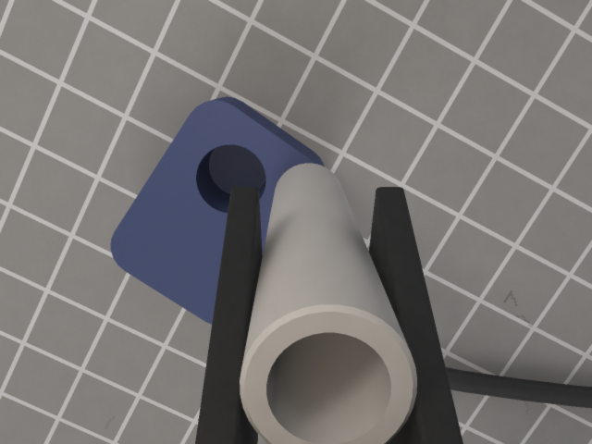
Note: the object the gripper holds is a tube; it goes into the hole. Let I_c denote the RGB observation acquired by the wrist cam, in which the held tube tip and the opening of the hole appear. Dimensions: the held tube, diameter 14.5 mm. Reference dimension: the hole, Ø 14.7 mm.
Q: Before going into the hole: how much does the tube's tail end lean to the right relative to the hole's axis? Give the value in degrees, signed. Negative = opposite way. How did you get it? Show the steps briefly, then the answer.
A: Tip at [308, 197]
50 mm back along its center line: [317, 279]
If it were straight, that would be at [317, 279]
The difference has a component of 0.6 px to the left
At about 7.98 px/mm, that's 0.6 / 7.98 = 0.1 mm
Its tail end leans asin(0.1 / 50) = 0° that way
=> 0
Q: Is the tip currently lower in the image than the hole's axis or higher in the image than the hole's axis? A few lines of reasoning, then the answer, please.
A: Tip at [308, 197], hole at [231, 179]
Gap along the axis ≈ 1.3 mm
Pushed straight in, it lands at [308, 196]
Its miss has a component of 16.7 px toward the bottom of the picture
Scale that way ≈ 4.65 px/mm
Offset = 16.7 / 4.65 = 3.6 mm
=> Lower
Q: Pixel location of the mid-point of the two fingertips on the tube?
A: [315, 248]
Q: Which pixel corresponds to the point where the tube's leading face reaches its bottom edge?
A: [308, 230]
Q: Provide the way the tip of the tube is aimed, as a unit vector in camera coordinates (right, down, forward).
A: [0.00, -0.25, 0.97]
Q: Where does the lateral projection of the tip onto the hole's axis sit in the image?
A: [230, 180]
